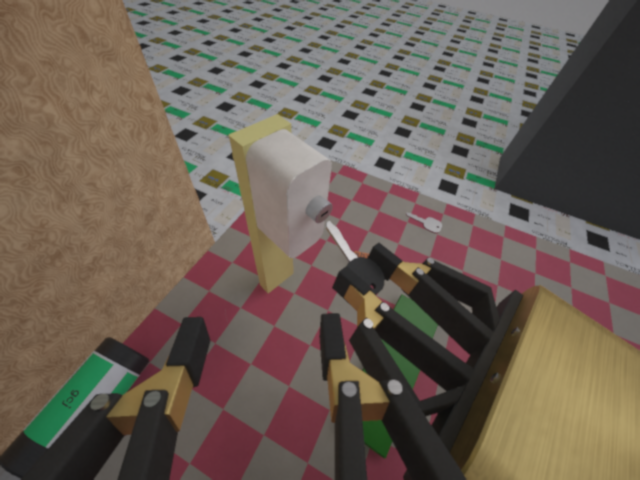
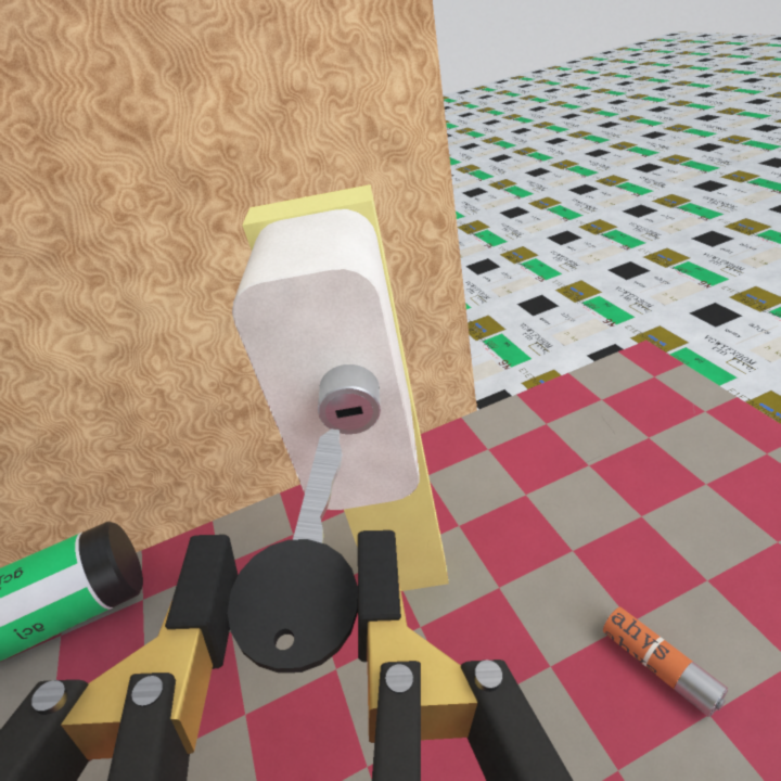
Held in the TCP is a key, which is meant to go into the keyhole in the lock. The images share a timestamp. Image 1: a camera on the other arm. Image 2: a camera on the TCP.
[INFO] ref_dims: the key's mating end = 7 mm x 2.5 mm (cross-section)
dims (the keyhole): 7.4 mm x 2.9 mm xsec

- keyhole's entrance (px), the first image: (324, 213)
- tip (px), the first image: (327, 222)
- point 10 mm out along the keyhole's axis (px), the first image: (334, 222)
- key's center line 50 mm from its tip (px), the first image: (369, 283)
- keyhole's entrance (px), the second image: (349, 412)
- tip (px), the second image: (335, 432)
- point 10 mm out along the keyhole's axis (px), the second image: (348, 436)
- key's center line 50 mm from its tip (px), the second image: (288, 627)
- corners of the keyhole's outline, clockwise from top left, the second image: (334, 410), (361, 405), (363, 413), (337, 418)
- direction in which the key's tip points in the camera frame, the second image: [0.11, -0.75, 0.66]
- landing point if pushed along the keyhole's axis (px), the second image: (336, 415)
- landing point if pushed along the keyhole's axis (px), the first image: (320, 216)
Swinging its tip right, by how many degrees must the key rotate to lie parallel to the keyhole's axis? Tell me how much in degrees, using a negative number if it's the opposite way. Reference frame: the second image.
-9
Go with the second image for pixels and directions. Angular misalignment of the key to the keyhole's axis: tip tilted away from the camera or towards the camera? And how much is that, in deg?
towards, 12°
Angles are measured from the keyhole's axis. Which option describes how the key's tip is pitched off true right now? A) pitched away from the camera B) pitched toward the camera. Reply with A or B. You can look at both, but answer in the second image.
B
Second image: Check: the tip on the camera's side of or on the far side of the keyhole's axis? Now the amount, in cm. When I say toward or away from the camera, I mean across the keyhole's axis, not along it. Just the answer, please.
far side, 0.12 cm
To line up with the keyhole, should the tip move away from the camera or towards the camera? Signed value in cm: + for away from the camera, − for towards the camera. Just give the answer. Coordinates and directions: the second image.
-0.12
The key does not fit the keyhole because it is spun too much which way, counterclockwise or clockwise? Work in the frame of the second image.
clockwise
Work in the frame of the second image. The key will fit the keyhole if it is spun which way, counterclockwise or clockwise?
counterclockwise
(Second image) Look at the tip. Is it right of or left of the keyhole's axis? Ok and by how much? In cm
left, 0.35 cm
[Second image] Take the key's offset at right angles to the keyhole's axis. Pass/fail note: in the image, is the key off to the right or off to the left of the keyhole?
Off to the left
